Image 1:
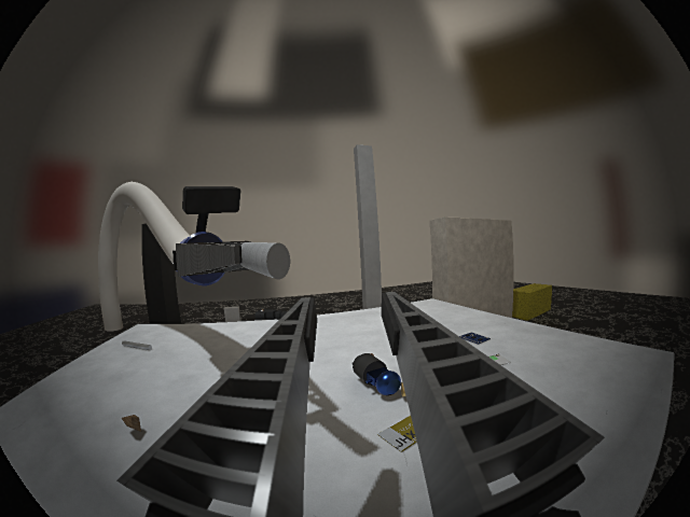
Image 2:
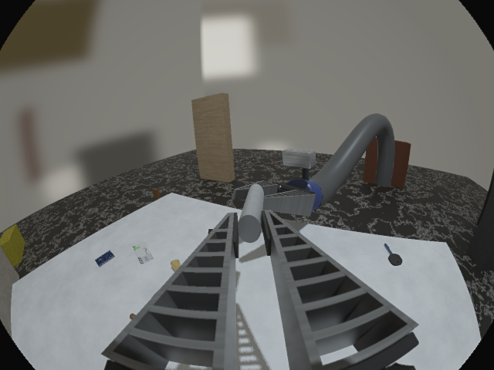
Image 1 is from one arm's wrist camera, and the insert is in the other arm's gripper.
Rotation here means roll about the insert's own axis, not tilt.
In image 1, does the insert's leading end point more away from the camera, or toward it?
toward
